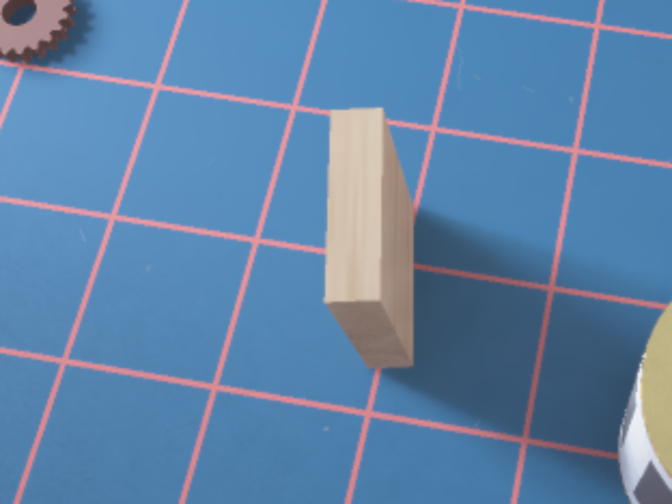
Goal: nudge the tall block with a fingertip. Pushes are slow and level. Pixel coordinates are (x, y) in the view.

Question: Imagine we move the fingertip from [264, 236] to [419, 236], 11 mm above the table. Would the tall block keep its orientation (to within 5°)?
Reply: No

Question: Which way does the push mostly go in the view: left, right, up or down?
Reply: right
